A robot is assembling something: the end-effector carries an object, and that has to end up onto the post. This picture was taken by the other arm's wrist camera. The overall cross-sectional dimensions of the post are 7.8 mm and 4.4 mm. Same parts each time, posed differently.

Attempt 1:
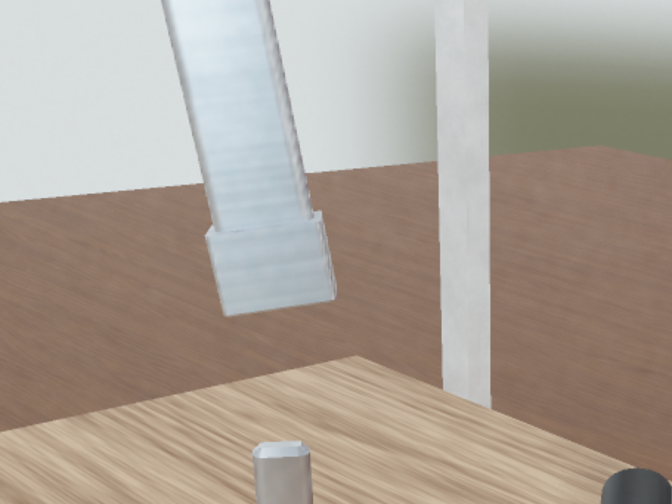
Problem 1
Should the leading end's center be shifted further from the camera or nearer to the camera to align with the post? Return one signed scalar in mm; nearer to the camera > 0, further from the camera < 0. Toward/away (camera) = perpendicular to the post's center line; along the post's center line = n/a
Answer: -0.6
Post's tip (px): (280, 444)

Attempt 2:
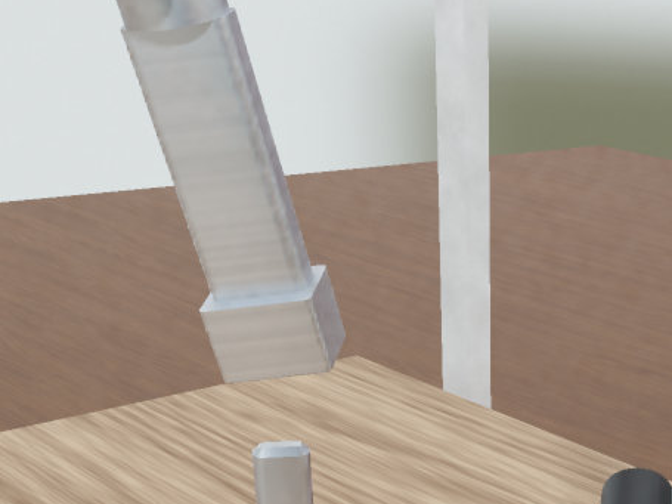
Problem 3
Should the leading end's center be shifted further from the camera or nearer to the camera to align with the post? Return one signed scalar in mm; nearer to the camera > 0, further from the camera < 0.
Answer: -3.7
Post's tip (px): (280, 444)

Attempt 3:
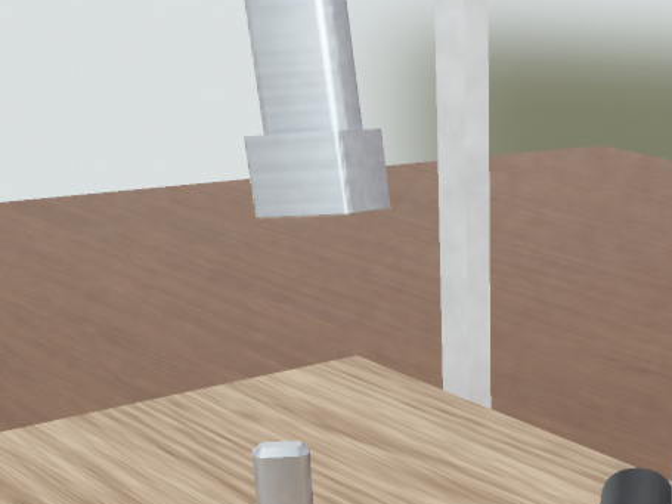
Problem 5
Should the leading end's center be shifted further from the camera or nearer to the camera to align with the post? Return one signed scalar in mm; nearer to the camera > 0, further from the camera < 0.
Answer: 1.2
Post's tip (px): (280, 444)
